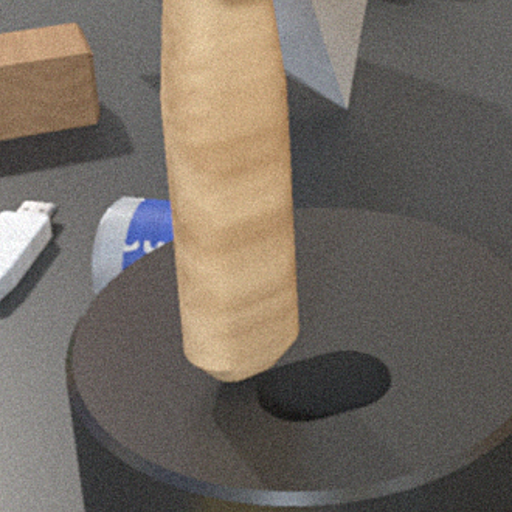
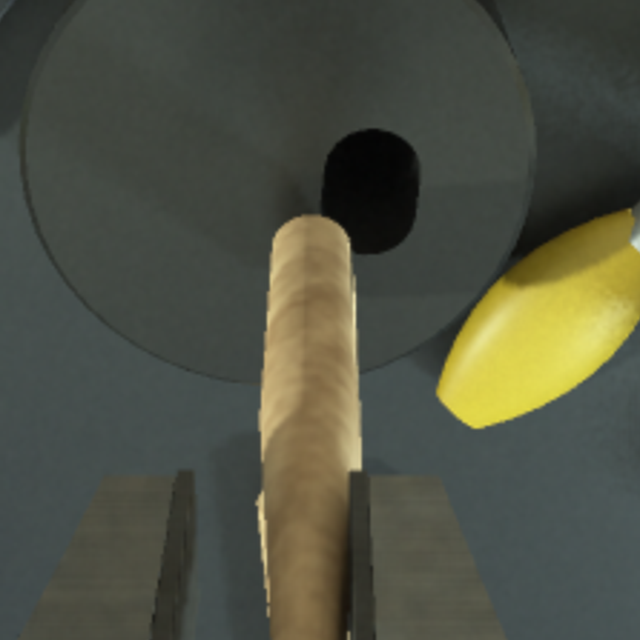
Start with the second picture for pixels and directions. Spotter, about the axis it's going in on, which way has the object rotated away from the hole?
Counterclockwise
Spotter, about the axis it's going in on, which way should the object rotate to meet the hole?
Clockwise
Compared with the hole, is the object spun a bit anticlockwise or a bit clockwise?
anticlockwise
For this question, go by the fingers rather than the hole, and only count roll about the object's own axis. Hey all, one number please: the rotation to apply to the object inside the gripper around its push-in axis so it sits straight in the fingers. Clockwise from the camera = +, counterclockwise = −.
6°
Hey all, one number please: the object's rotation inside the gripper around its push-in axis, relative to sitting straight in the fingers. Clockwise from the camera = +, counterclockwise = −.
-6°
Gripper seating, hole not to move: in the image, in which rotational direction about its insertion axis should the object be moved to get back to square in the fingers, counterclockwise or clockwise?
Clockwise
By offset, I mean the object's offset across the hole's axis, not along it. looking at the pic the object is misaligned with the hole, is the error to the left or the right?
to the left
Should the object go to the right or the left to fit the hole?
It should go to the right.
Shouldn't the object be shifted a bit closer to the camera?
Yes
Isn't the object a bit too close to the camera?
No
